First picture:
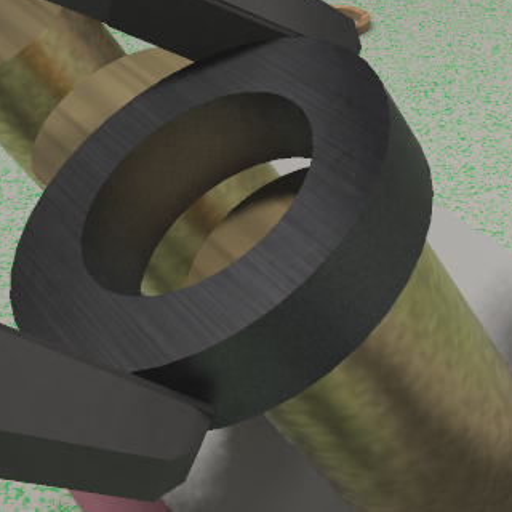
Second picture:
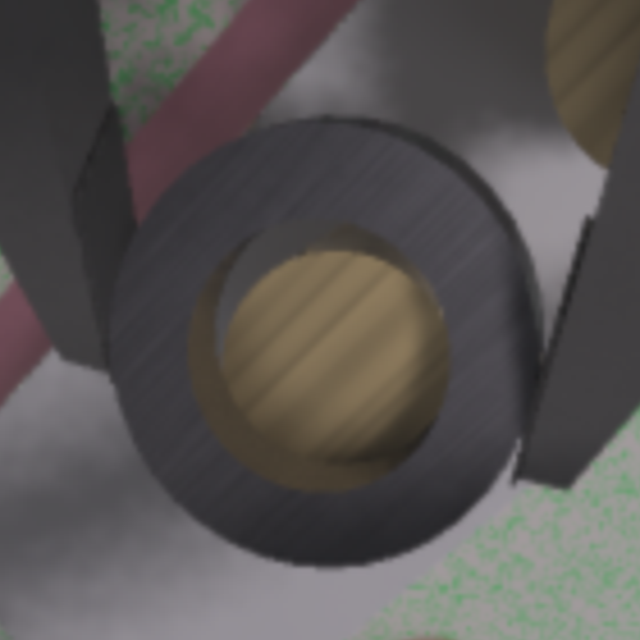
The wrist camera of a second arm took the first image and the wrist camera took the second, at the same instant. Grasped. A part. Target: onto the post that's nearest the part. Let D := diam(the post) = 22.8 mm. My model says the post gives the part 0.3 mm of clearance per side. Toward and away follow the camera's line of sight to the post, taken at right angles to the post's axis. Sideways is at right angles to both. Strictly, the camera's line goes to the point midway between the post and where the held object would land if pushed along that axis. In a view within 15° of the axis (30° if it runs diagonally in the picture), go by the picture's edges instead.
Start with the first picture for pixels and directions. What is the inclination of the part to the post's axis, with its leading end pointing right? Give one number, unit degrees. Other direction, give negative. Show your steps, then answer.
Leading end at (248, 252)
10 mm back along its center line: (193, 184)
If it were straight, that would be at (193, 184)
The difference has a component of 0.0 px left
At about 11.51 px/mm, that's 0.0 / 11.51 = 0.0 mm
Its tail end leans asin(0.0 / 10) = 0° that way
So: 0
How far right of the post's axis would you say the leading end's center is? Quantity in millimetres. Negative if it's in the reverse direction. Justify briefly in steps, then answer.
Leading end at (248, 252), post at (291, 255)
Gap along the axis ≈ 1.5 mm
Pushed straight on, it lands at (255, 262)
Its miss has a component of 31.6 px left
Scale that way ≈ 10.84 px/mm
Offset = 31.6 / 10.84 = 2.9 mm
So: -2.9
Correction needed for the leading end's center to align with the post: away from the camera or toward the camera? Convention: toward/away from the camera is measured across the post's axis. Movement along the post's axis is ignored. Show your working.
The first picture: leading end at (248, 252), post at (291, 255)
The second picture: leading end at (337, 339), post at (337, 377)
Let g be the gap along the axis, d the offset away from the first picture's camera, and s the offset to the right in the first picture
s ≈ -2.9 mm
In the first picture it looks 2.7 mm out along the axis: 0.76 g + 0.65 d + 0.01 s = 2.7
In the second picture it looks -2.5 mm out along the axis: 0.28 g - 0.94 d + 0.22 s = -2.5
Solving: g = 1.5 mm, d = 2.4 mm
So: toward
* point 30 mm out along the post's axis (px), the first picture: (112, 24)
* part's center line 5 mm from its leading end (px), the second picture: (326, 350)
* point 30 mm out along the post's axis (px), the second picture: (264, 462)
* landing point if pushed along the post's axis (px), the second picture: (340, 336)
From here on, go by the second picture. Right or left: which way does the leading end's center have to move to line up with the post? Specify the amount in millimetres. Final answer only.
left, 0.2 mm
